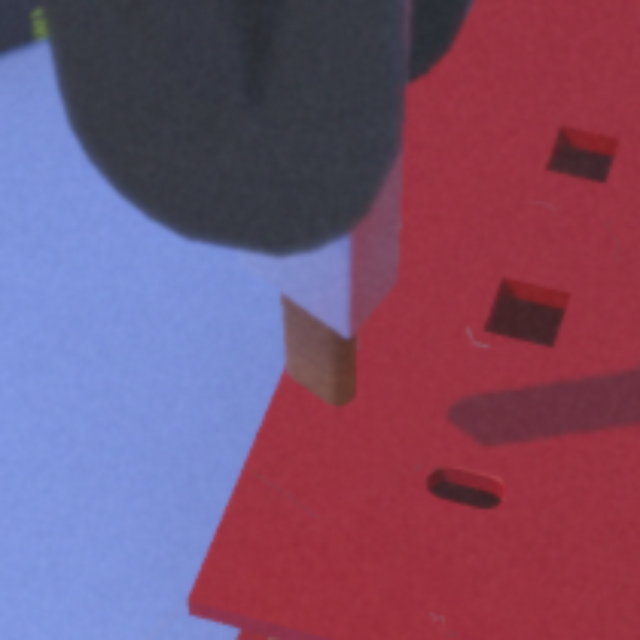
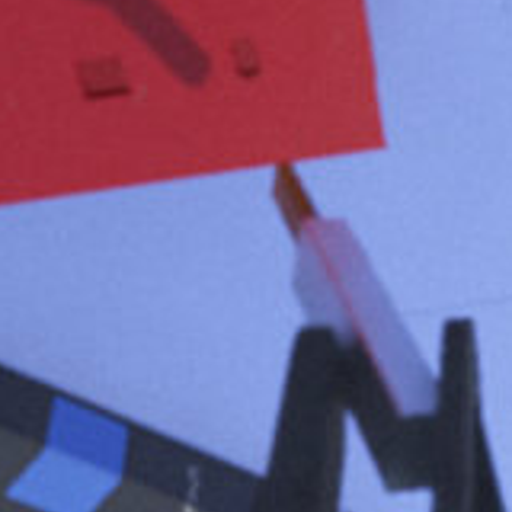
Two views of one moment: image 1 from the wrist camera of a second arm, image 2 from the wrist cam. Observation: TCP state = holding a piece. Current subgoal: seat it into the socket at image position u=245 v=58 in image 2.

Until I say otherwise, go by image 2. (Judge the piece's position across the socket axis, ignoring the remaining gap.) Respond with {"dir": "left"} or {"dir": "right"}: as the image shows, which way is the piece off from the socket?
{"dir": "right"}
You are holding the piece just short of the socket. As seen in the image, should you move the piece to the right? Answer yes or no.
No
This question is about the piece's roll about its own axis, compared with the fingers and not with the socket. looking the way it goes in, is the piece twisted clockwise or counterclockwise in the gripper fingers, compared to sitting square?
clockwise
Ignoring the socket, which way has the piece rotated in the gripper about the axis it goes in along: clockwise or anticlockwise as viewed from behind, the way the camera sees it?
clockwise
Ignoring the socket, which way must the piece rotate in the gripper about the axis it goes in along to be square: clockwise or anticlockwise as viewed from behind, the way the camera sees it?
anticlockwise
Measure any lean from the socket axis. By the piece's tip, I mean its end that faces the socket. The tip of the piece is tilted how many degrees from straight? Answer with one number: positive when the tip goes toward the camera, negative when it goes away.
-8°
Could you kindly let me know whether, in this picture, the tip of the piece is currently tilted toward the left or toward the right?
The tip is tilted toward the left.
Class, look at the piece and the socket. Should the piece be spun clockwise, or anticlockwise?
anticlockwise
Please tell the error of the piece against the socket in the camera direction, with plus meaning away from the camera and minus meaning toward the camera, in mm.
+8.1 mm
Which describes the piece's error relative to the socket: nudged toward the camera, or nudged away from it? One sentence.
It's nudged away from the camera.
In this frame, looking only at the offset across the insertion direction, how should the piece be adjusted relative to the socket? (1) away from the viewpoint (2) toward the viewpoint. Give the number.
2
